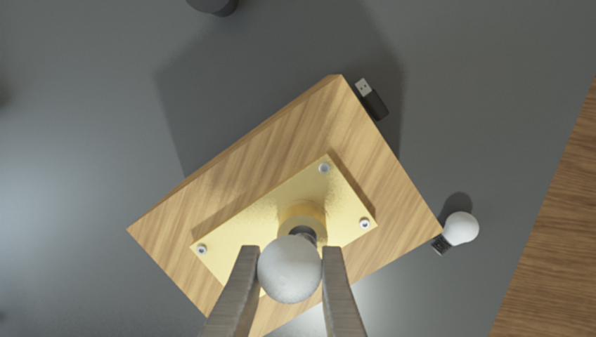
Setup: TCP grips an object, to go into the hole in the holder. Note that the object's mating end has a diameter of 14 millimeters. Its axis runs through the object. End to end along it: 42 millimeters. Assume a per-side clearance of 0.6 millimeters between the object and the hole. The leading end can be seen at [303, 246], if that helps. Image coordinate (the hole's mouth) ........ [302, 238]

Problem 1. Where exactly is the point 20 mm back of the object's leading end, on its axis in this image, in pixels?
[295, 260]
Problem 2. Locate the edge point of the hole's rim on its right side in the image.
[317, 239]
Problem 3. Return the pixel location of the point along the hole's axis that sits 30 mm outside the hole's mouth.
[301, 274]
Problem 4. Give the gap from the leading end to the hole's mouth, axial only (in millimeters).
8 mm
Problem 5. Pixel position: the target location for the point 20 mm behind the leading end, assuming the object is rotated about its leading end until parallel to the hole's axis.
[303, 271]
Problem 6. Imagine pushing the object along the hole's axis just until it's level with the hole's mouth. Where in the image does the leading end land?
[303, 238]
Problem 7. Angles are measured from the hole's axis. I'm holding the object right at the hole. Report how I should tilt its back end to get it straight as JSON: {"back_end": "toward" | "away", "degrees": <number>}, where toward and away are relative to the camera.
{"back_end": "away", "degrees": 13}
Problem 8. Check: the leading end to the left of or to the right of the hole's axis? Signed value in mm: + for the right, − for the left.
+1
